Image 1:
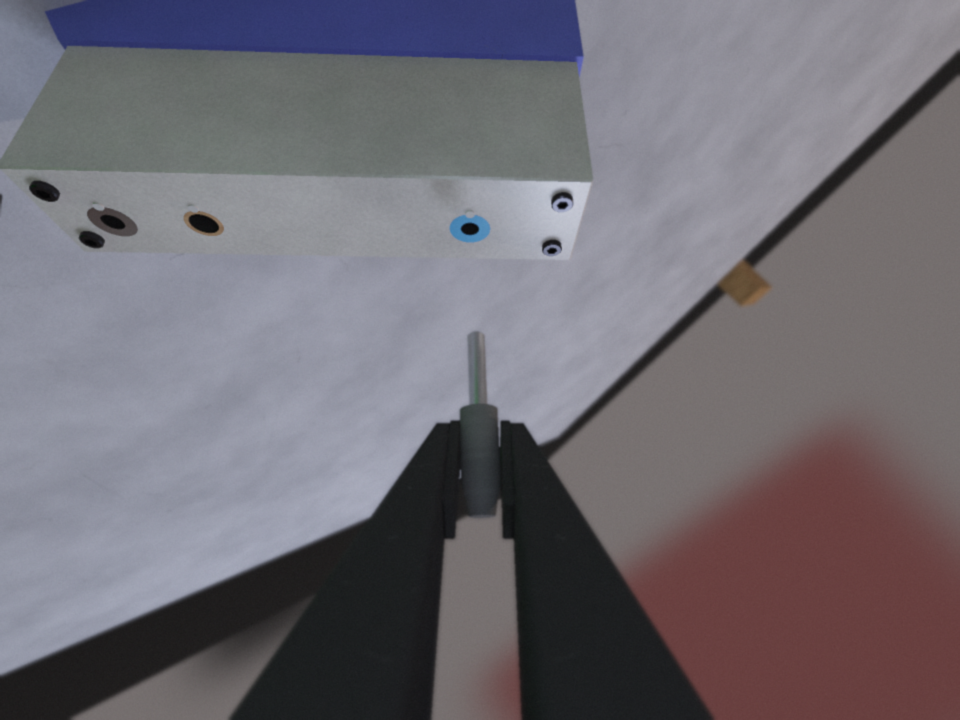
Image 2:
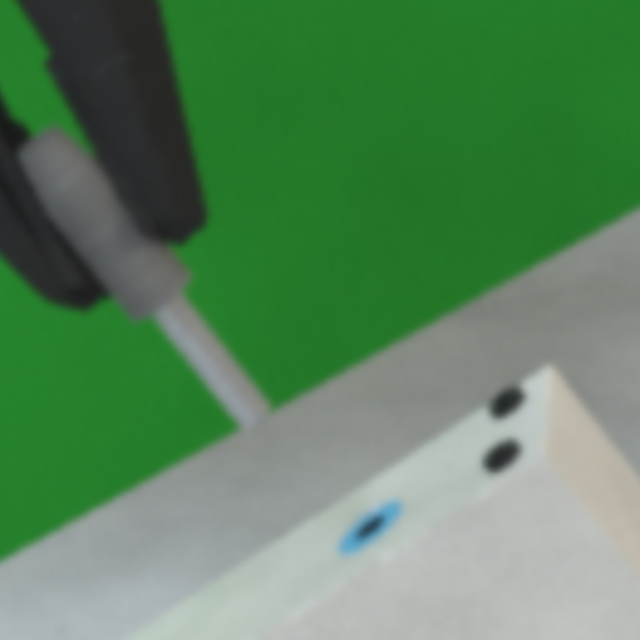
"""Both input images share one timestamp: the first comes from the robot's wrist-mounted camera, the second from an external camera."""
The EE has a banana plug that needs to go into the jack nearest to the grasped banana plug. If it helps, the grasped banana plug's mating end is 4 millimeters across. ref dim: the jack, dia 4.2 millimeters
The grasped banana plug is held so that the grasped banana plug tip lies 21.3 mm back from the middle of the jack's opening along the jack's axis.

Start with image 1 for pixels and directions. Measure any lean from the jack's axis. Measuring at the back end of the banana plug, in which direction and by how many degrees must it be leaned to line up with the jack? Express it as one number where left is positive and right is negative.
+2°

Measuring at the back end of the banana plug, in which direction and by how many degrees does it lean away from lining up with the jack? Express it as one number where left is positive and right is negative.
-2°

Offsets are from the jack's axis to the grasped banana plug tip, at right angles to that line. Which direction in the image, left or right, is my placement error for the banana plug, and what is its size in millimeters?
Right, 1.5 mm

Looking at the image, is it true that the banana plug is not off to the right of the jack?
No

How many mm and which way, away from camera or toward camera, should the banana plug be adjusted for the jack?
10.5 mm toward the camera.

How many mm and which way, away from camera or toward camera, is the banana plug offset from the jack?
10.5 mm away from the camera.

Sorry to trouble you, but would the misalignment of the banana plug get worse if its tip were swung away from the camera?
No

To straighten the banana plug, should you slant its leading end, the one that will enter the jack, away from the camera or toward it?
away
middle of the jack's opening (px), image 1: (469, 228)
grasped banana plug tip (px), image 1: (475, 333)
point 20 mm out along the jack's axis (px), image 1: (469, 303)
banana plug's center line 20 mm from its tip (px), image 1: (478, 418)
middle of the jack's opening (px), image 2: (370, 527)
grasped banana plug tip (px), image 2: (258, 419)
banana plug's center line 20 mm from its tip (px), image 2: (149, 282)
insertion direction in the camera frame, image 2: [0.61, 0.75, 0.25]
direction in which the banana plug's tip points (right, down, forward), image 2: [0.59, 0.74, 0.32]
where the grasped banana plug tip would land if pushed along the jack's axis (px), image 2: (374, 561)
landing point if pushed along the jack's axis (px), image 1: (476, 258)

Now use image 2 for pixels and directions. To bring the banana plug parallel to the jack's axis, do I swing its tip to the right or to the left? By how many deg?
1° right

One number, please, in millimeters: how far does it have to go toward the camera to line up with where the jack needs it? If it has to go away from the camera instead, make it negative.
-10.4 mm
